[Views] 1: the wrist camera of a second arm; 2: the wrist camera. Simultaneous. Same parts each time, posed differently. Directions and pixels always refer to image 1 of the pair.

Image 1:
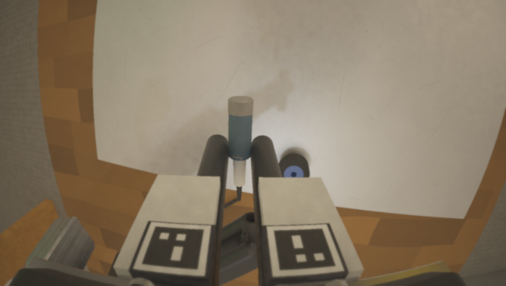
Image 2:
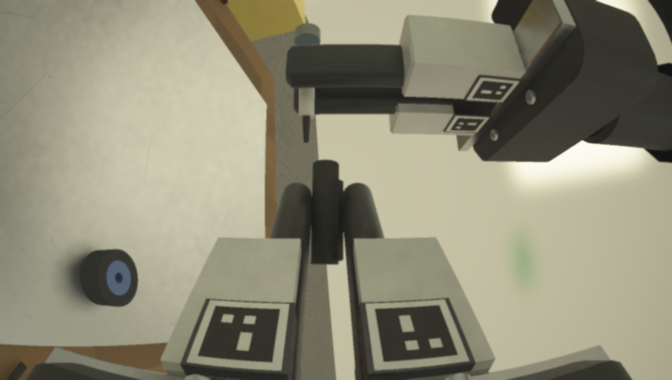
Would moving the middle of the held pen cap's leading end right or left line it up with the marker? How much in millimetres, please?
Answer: left, 6.7 mm

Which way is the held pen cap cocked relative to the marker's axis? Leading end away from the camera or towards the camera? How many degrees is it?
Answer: towards, 2°

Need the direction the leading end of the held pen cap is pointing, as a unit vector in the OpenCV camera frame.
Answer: [0.04, -0.91, -0.42]

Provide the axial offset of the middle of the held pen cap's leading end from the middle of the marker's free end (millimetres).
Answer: 6.2 mm

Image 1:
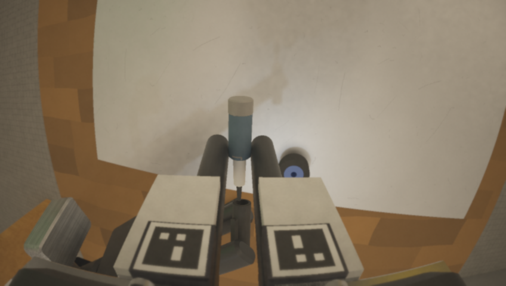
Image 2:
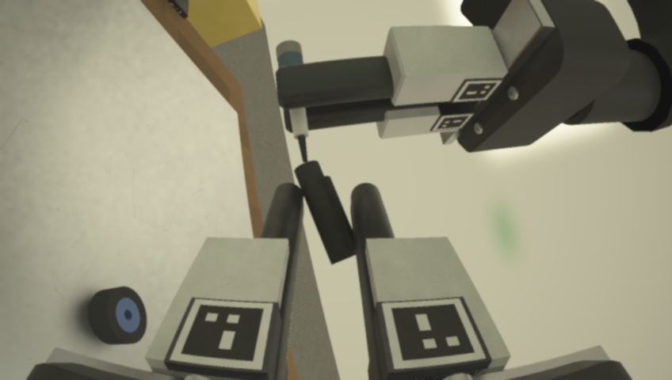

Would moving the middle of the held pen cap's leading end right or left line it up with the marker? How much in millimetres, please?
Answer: left, 1.5 mm

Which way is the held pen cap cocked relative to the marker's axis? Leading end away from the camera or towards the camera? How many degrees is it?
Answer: away, 12°

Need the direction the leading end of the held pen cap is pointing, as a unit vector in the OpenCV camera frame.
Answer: [0.03, -0.98, -0.19]

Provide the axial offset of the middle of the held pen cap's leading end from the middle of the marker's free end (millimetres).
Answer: 1.4 mm
